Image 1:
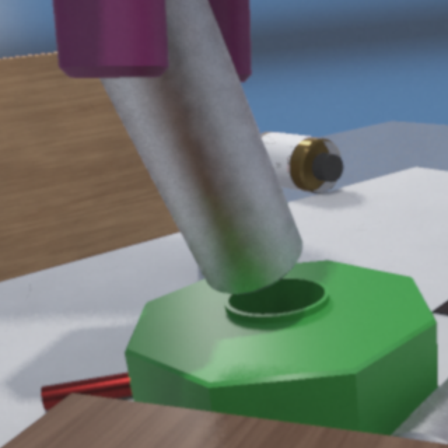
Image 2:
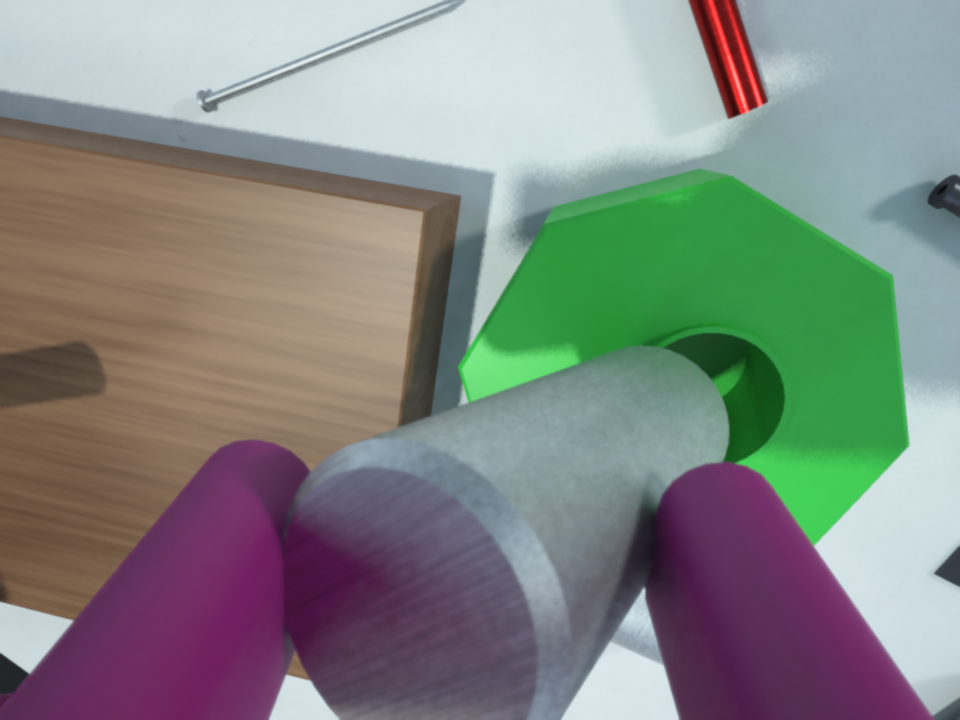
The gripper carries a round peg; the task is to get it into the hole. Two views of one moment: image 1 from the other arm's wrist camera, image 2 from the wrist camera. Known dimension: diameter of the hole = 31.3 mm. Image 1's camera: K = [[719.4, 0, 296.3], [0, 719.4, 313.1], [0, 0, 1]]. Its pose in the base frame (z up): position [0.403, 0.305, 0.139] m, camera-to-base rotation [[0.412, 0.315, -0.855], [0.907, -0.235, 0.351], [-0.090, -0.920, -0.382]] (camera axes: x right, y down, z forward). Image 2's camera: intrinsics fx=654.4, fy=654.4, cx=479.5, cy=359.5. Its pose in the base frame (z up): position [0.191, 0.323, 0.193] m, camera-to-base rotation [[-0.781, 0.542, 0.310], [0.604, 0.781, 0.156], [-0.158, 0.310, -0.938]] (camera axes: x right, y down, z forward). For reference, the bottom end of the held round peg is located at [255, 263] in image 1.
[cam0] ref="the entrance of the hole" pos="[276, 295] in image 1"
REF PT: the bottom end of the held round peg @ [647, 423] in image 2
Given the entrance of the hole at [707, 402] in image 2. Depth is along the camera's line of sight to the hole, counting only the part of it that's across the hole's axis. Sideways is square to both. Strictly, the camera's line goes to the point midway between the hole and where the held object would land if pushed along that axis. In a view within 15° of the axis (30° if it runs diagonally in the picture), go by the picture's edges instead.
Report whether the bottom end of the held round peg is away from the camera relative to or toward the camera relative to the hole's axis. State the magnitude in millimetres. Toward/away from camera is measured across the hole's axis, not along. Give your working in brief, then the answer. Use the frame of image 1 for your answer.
Image 1: tip at [255, 263], hole at [276, 295]
Image 2: tip at [647, 423], hole at [707, 402]
Let g be the gap along the axis, d the offset away from image 1's camera, and s the offset to the right in image 1
s ≈ -5.3 mm
In image 1 it looks 10.0 mm out along the axis: 0.93 g + 0.36 d = 10.0
In image 2 it looks -11.9 mm across the axis (right is positive): 0.99 d - 0.17 s = -11.9
Solving: g = 15.8 mm, d = -12.9 mm
Answer: 12.9 mm toward
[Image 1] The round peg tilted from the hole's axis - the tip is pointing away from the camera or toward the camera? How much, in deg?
17° away
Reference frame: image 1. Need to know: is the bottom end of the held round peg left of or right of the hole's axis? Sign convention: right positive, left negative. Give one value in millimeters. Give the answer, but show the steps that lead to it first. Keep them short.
Tip at [255, 263], hole at [276, 295]
Gap along the axis ≈ 15.7 mm
Pushed straight in, it lands at [261, 312]
Its miss has a component of 16.9 px left
Scale that way ≈ 3.2 px/mm
Offset = 16.9 / 3.2 = 5.3 mm
Answer: -5.3
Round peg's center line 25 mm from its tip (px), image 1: [223, 194]
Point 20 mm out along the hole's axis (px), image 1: [270, 235]
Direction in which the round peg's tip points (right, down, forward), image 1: [0.31, 0.72, 0.62]
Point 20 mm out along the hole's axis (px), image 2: [725, 442]
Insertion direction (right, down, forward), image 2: [0.16, -0.31, 0.94]
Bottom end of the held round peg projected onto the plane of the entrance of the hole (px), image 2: [641, 394]
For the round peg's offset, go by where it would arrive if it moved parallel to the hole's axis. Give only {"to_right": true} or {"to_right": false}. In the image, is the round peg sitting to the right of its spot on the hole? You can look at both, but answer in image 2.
{"to_right": false}
